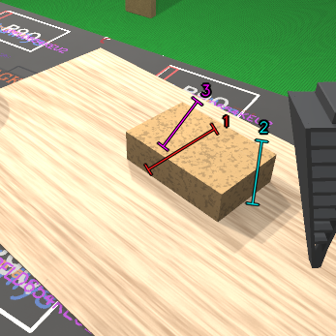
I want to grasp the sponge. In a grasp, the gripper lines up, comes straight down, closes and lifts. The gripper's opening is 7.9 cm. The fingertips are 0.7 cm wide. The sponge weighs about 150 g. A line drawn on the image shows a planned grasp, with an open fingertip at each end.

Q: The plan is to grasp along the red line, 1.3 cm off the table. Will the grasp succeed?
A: Yes
